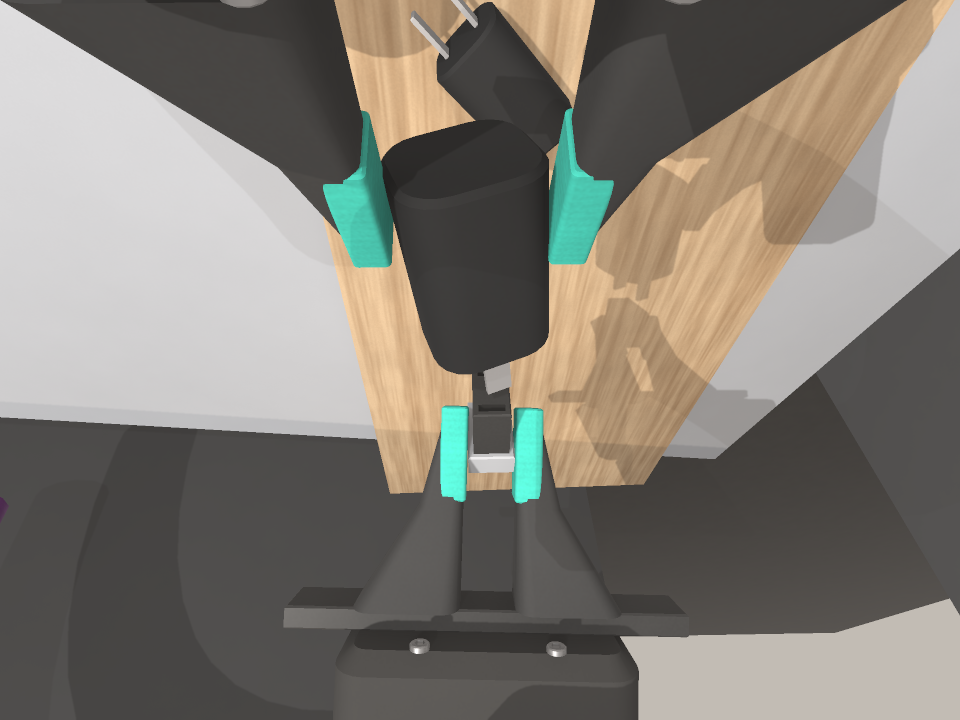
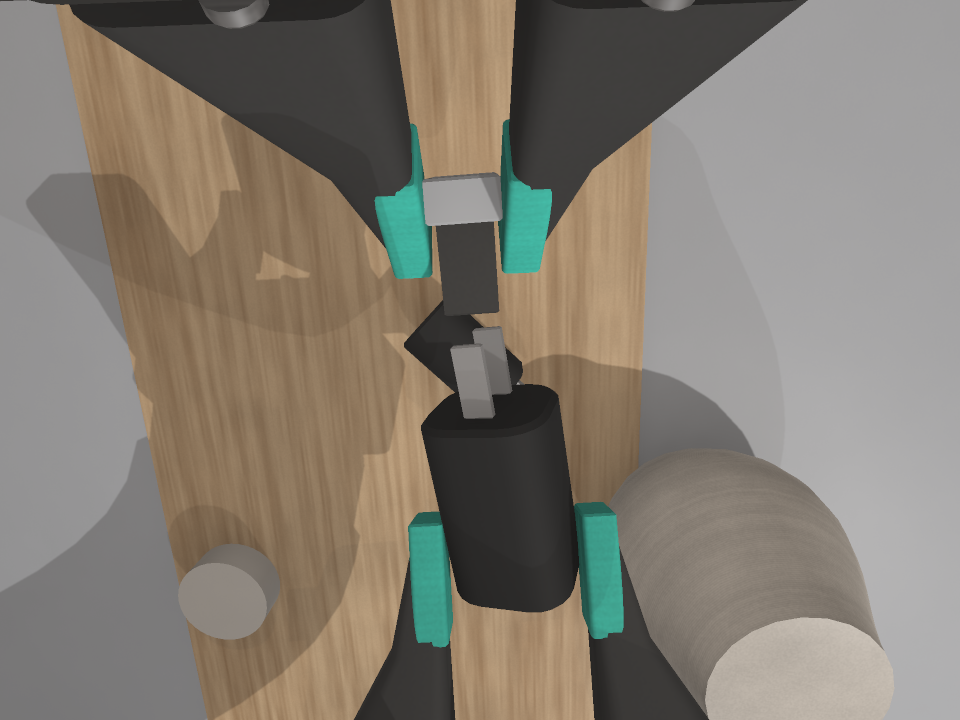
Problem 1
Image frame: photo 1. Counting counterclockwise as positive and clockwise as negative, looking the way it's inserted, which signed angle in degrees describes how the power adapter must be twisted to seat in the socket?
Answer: -18.6°
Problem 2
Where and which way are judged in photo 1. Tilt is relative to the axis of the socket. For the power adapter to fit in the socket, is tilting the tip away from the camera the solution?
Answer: No
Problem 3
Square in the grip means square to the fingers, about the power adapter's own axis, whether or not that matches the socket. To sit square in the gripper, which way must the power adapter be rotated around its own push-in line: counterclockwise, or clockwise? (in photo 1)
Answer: It must be rotated clockwise, by 18.9 degrees.
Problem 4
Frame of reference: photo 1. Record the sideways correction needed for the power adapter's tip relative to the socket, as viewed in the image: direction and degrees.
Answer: Left, 5.5°
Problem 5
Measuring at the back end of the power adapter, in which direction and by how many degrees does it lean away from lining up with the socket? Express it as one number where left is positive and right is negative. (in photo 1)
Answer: +5.5°
